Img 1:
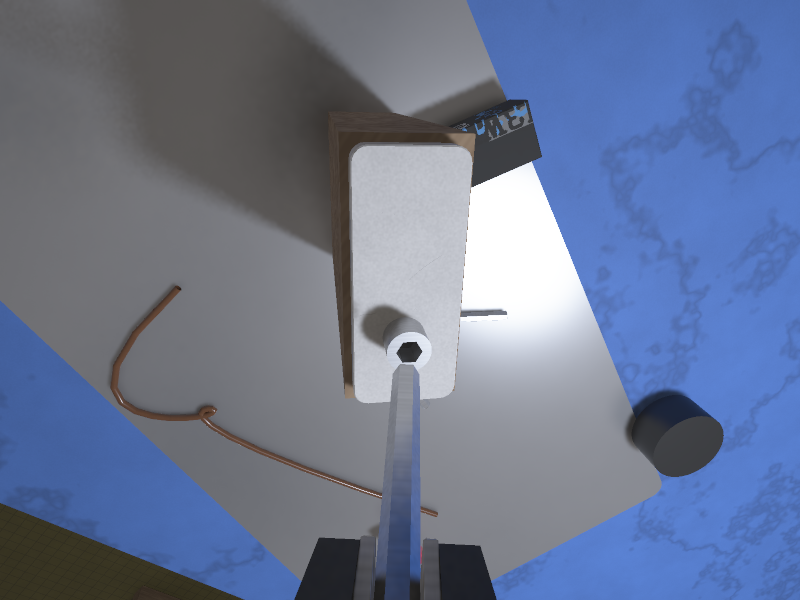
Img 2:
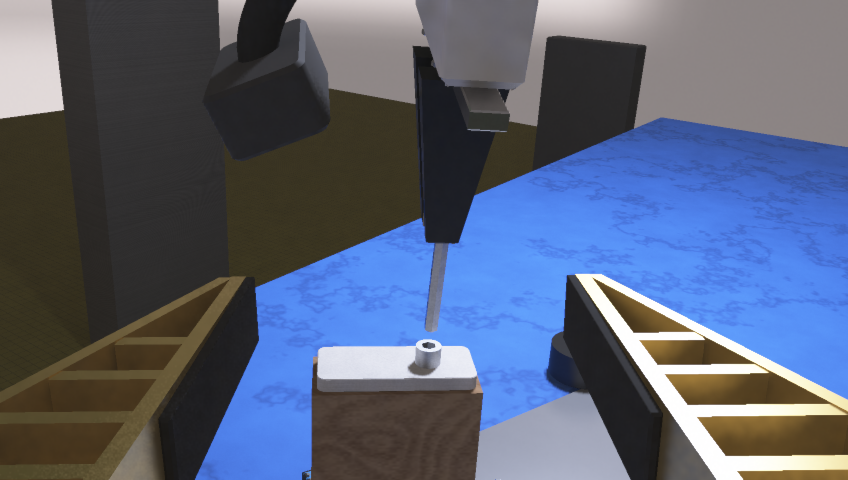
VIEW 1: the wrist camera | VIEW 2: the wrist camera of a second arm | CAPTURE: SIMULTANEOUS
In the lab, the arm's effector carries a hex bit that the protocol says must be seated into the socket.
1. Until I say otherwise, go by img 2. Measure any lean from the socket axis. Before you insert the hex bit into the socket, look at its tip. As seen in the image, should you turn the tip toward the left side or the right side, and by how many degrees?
The right side, 2.8 degrees
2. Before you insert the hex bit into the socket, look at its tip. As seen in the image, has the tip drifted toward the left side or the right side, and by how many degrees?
The left side, 2.8 degrees
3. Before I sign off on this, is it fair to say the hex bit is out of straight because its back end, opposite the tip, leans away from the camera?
No
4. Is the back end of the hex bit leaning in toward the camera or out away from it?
toward
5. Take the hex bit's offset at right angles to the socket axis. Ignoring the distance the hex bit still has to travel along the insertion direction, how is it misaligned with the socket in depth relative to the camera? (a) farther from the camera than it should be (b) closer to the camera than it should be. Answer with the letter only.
b
